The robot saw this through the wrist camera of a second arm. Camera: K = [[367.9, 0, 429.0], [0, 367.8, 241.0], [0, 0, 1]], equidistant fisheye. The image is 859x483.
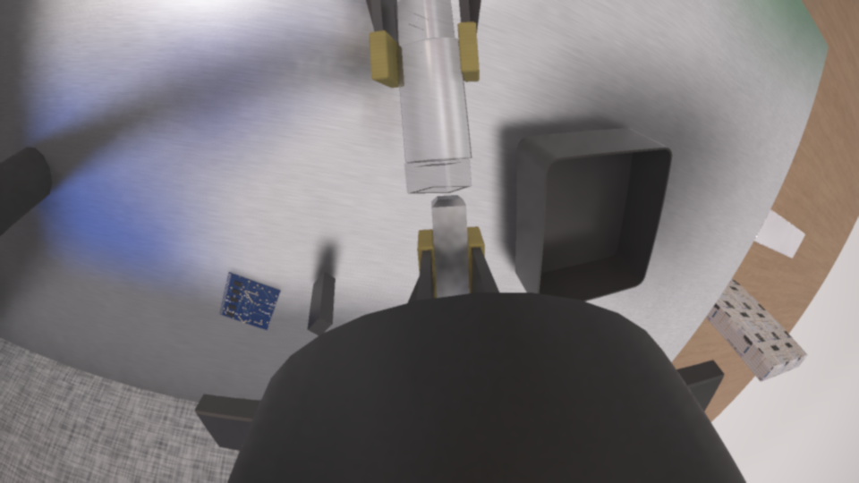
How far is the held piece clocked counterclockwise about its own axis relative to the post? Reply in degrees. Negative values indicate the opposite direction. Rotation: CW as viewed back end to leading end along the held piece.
-31
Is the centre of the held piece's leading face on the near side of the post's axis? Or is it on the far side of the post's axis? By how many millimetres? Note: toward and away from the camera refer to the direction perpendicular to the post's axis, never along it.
Far side, 0.1 mm
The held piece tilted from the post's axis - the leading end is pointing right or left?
Right
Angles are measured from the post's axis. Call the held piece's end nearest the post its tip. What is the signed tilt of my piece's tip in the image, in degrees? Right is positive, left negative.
2°
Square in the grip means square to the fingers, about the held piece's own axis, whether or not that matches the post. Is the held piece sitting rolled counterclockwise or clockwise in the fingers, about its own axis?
Clockwise
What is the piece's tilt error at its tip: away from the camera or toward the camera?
The tip is off by 2° toward the camera.
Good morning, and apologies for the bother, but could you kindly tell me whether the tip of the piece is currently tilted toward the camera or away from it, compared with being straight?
Toward
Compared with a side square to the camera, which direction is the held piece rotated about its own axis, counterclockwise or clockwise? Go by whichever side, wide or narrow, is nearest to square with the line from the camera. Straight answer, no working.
Clockwise
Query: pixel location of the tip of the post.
(447, 197)
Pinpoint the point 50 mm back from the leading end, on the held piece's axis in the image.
(425, 36)
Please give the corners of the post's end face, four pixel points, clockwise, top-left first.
(437, 196), (457, 194), (459, 198), (437, 199)
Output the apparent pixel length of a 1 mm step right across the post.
3.1
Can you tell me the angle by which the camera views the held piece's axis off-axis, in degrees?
83 degrees
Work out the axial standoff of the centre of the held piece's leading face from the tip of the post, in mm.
2.6 mm
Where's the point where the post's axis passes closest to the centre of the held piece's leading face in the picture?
(447, 189)
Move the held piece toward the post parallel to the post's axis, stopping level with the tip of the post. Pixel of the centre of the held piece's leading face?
(440, 197)
